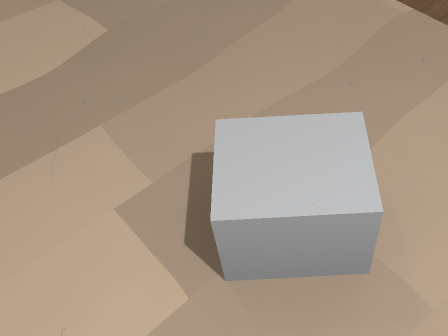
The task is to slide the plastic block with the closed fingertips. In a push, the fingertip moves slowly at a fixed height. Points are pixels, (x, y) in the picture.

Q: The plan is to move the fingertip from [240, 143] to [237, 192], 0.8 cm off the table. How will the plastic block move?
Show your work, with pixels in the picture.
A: In the picture, it goes mostly down.
The center of mass is at [293, 197]. Projected to the push's height, it's at [293, 215].
The push's line passes left of the center of mass.
Pushing down, left of the center of mass, turns it counterclockwise.
Answer: It slides, and turns counterclockwise by about 20° (seen from above).
